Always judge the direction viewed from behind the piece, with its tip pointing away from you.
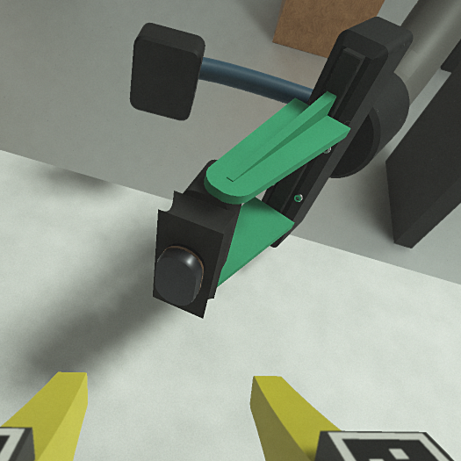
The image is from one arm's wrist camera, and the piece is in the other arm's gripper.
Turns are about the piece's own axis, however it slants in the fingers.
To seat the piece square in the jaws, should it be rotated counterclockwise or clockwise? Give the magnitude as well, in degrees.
Counterclockwise, 6°
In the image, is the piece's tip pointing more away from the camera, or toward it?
Toward
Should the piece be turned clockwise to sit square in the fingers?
No
